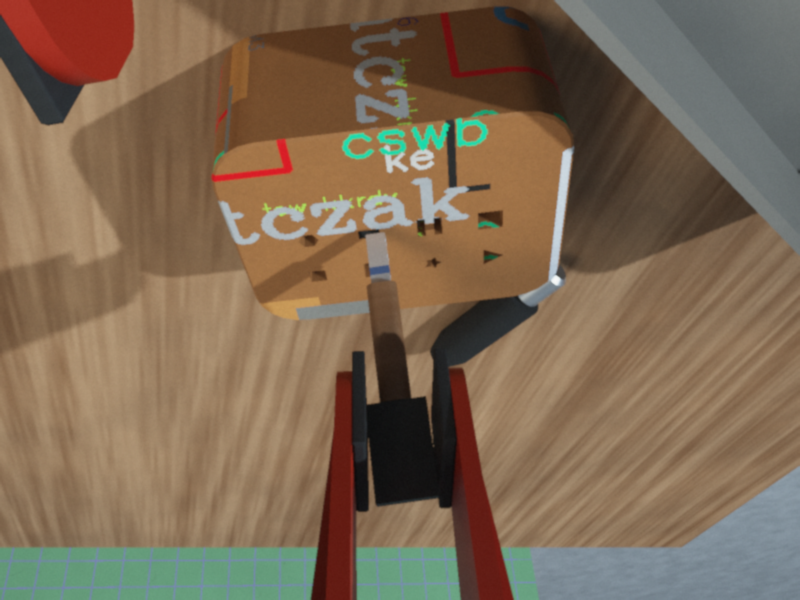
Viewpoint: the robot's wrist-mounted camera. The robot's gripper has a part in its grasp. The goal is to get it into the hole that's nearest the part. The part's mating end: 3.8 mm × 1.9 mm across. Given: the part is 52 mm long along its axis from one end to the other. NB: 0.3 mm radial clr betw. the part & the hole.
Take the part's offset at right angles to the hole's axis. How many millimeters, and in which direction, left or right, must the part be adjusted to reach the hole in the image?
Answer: 1.3 mm, left
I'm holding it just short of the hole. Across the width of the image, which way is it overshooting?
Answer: To the right.
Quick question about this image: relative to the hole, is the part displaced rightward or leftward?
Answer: It's displaced rightward.
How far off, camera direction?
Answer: 2.2 mm too close to the camera.
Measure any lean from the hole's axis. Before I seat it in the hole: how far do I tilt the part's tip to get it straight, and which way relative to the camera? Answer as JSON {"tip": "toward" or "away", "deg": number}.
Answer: {"tip": "away", "deg": 15}
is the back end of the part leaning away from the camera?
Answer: yes
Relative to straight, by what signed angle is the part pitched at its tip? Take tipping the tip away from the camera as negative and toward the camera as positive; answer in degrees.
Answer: +15°
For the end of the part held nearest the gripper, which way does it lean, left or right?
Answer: right
